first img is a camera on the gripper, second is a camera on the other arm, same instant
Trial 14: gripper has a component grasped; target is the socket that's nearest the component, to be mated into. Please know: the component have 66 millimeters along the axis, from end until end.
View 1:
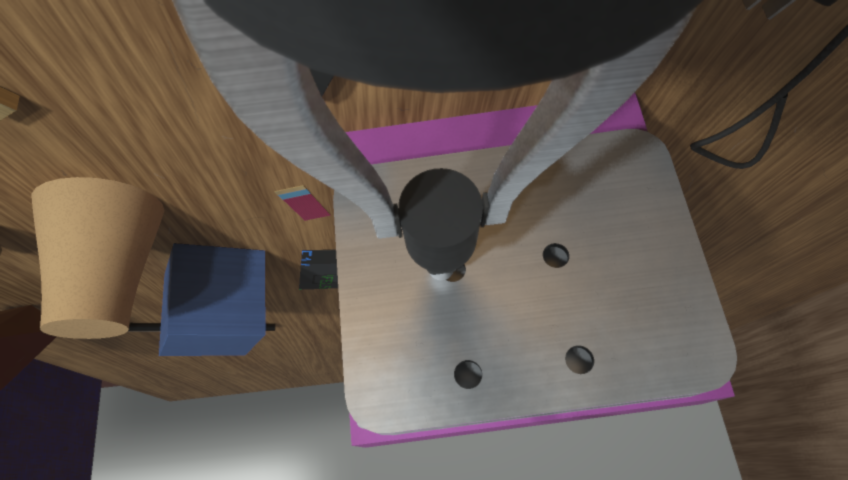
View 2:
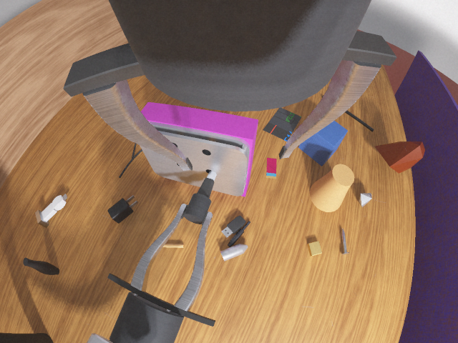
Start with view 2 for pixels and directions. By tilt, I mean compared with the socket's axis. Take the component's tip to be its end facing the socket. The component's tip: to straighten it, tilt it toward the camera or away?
Toward, by 4.1°.
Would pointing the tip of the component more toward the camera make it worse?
No
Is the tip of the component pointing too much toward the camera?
No
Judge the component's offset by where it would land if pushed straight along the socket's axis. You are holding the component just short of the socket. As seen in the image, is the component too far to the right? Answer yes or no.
Yes
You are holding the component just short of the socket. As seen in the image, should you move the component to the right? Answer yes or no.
No
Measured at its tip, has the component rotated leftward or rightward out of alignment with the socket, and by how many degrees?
Rightward, 2.7°
